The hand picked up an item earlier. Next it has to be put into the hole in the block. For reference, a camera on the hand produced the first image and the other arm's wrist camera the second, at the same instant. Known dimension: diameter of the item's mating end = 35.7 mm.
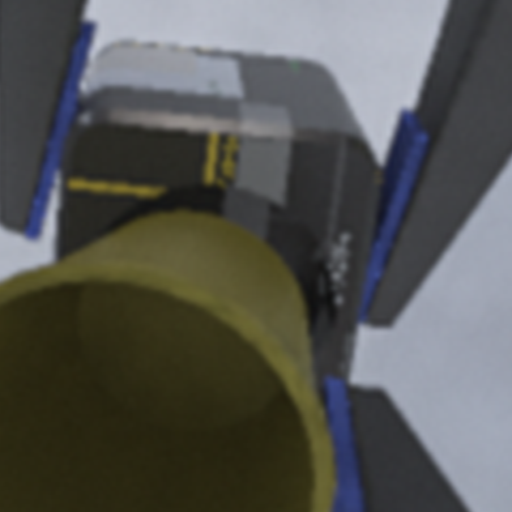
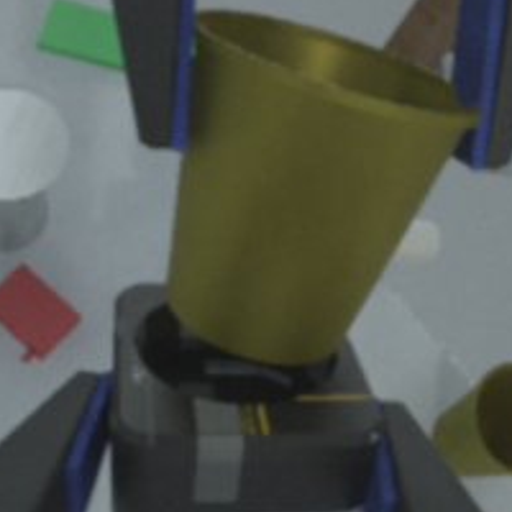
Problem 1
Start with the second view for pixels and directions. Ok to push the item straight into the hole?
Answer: No. Tilt the item's back end 10.5 degrees left, pivoting on its leading end. Move the item 2.9 mm left. Then push it straight in.
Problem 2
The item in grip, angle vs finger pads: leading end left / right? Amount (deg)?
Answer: 10.5 degrees left
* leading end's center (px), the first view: [188, 326]
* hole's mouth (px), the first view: [206, 309]
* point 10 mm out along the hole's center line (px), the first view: [207, 334]
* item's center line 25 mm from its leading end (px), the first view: [154, 391]
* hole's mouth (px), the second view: [236, 342]
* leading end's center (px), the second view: [255, 309]
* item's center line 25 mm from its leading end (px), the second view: [293, 193]
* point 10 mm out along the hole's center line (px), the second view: [241, 299]
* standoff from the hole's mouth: 7.9 mm
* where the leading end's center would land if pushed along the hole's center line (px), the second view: [251, 343]
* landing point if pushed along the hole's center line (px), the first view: [188, 306]
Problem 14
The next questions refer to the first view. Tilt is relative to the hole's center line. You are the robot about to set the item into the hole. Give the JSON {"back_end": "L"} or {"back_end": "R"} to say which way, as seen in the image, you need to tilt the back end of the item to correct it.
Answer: {"back_end": "R"}
